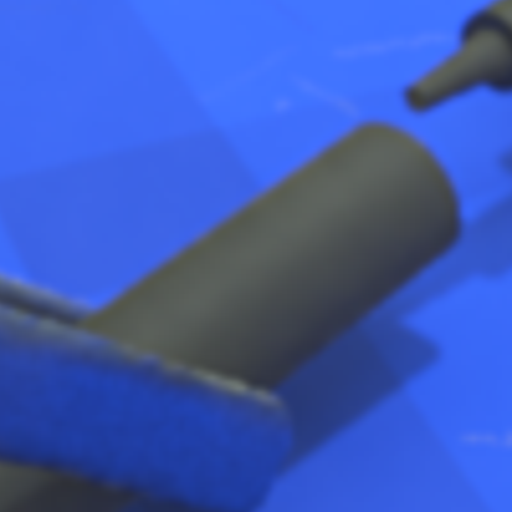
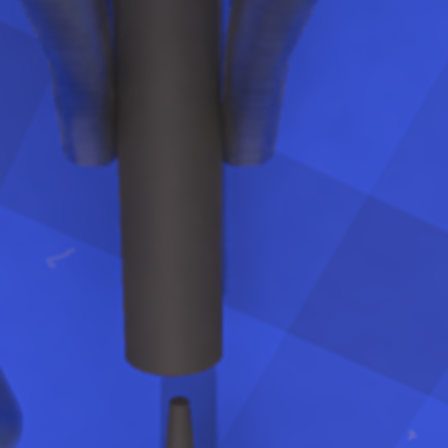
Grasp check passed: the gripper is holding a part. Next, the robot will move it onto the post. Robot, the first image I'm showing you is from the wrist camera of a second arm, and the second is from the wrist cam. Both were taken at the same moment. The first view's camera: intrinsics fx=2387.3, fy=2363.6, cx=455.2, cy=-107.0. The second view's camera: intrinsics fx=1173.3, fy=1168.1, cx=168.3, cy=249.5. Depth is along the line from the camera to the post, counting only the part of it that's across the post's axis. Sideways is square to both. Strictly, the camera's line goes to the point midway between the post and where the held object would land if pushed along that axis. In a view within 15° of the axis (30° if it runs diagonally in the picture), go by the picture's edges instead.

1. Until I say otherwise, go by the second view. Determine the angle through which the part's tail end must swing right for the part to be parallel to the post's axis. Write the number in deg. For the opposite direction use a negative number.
1
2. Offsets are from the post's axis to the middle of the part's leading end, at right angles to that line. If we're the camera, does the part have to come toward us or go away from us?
toward us
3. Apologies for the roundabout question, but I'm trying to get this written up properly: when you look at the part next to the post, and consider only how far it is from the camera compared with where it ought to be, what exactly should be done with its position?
Move it closer to the camera
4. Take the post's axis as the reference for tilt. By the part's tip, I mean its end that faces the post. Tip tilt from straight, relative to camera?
4° toward the camera.
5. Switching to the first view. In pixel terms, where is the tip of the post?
x=414, y=99
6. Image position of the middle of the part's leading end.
x=404, y=187
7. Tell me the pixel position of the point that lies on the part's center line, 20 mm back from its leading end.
x=181, y=353
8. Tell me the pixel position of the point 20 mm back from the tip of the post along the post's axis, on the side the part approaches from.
x=186, y=235
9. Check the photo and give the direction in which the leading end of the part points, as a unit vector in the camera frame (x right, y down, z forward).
[0.63, -0.41, 0.66]
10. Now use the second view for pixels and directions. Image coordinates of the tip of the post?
x=179, y=401
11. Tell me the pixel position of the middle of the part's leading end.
x=173, y=357
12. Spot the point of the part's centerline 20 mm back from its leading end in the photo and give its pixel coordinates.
x=169, y=167
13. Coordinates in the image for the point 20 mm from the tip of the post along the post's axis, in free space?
x=177, y=212
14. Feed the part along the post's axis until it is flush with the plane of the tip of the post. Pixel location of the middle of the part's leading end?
x=174, y=375
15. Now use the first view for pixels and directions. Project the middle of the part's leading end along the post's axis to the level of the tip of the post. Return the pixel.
x=425, y=173
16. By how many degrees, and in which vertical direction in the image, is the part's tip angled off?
4° up
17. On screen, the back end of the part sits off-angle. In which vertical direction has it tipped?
Down
